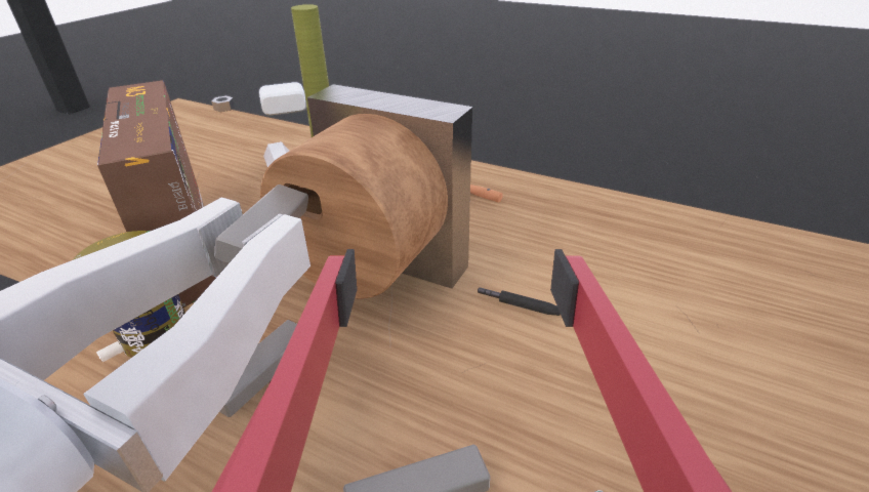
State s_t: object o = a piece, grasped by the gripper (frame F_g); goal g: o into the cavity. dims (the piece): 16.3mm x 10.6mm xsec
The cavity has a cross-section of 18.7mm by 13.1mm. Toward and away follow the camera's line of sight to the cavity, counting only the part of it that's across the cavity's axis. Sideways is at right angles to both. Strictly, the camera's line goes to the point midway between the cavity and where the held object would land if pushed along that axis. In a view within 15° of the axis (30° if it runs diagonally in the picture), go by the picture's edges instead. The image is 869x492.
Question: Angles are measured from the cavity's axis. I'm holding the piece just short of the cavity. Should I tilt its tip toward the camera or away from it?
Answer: Toward the camera.

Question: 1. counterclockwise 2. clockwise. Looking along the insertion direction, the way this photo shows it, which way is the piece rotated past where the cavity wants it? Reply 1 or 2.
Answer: 2

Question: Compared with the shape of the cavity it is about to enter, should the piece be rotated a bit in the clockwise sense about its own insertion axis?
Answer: No

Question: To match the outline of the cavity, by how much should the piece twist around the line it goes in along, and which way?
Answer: Anticlockwise, 16°.

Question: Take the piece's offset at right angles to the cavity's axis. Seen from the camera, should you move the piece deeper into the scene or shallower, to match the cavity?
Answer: Shallower

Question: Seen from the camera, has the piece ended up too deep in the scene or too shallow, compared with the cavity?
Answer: Too deep

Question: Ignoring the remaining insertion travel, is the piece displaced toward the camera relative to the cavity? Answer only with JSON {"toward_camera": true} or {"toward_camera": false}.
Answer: {"toward_camera": false}

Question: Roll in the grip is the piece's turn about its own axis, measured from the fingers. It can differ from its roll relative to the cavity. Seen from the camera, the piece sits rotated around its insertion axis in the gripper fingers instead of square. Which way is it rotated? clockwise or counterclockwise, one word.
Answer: clockwise

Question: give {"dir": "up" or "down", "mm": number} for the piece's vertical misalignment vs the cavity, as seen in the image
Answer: {"dir": "up", "mm": 4}

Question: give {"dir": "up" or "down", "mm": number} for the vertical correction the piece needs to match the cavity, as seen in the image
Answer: {"dir": "down", "mm": 4}
